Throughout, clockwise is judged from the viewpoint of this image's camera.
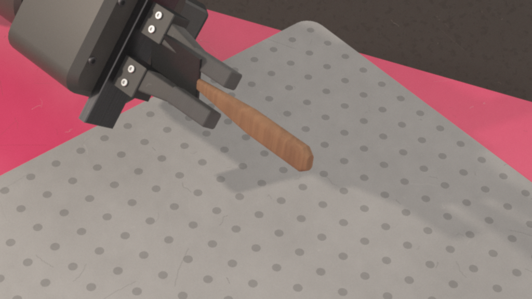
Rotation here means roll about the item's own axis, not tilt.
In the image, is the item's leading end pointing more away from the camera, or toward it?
toward

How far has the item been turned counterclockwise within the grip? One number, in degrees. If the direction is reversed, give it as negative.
31

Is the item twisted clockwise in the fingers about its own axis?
no
